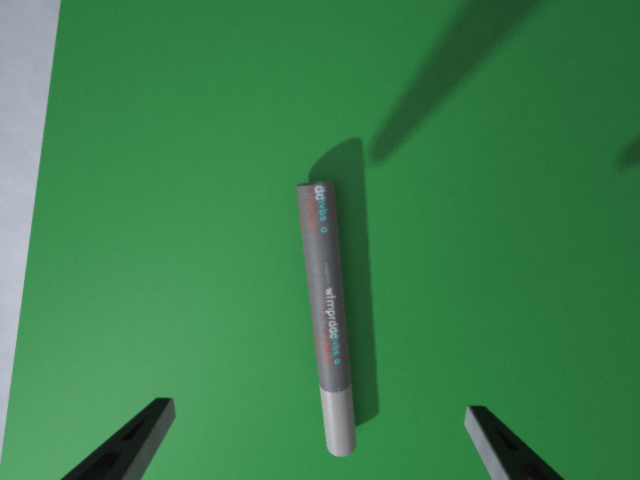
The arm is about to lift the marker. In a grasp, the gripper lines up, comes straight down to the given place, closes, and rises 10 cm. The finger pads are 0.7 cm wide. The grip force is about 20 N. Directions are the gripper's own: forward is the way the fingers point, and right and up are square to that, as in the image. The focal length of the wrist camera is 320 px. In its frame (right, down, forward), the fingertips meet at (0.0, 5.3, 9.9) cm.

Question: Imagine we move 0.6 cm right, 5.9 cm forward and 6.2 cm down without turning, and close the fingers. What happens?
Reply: It's held firmly, and lifts cleanly.

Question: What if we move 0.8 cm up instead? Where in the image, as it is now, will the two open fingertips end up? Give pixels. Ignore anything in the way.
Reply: (172, 386) and (469, 393)

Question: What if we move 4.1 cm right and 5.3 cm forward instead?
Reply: (313, 322) and (506, 326)
